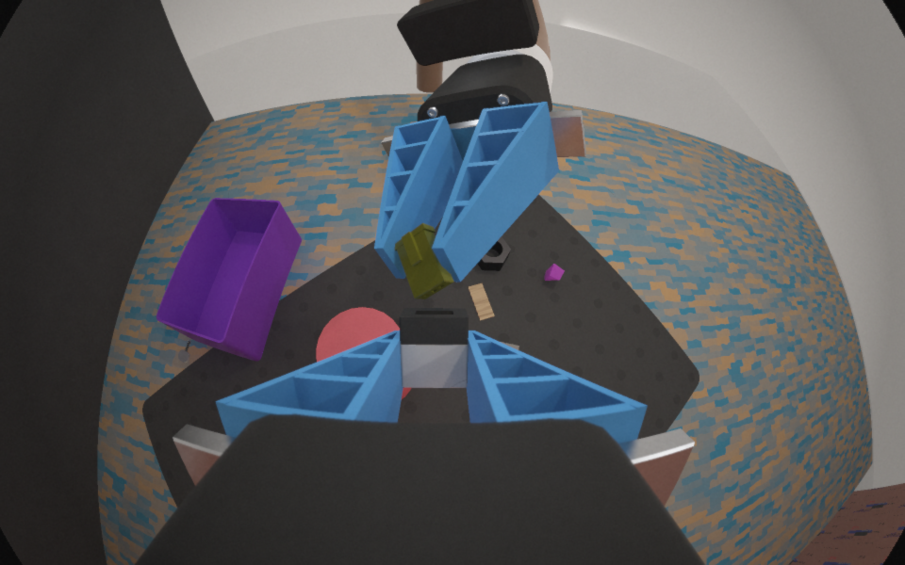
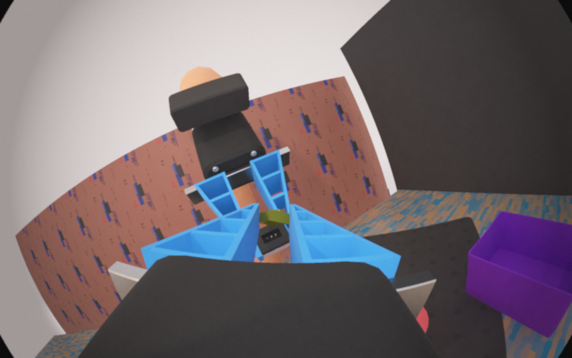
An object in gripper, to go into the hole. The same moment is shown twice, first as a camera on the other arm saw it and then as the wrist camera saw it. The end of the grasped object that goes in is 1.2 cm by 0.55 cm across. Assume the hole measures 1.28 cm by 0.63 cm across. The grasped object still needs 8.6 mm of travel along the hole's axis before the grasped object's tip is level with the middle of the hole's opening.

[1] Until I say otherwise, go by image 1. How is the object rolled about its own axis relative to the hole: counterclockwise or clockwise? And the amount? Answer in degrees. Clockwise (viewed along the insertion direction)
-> clockwise, 31 degrees
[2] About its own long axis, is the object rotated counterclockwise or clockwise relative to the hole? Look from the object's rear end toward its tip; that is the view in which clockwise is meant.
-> clockwise
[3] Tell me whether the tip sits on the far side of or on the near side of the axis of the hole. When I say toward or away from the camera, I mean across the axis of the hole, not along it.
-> near side
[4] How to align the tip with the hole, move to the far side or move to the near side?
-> far side
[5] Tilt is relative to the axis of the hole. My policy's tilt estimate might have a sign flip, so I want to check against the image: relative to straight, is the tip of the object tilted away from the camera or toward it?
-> The tip is tilted toward the camera.
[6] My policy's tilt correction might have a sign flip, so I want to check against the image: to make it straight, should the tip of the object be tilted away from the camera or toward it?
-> The tip should be tilted away from the camera.
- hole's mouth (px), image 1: (434,312)
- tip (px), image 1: (434,290)
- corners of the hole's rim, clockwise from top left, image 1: (416,310), (452,310), (453,314), (414,314)
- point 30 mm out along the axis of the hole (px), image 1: (434,222)
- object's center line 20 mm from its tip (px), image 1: (413,236)
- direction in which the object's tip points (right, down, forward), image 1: [0.37, 0.88, -0.30]
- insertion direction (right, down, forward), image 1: [-0.01, 0.99, 0.11]
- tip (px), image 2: (264,220)
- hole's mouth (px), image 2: (271,235)
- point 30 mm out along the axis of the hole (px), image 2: (269,221)
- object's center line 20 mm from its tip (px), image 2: (280,217)
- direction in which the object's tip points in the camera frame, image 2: [-0.54, 0.25, 0.80]
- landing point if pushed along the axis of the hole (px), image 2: (264,224)
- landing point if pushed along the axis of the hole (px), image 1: (434,318)
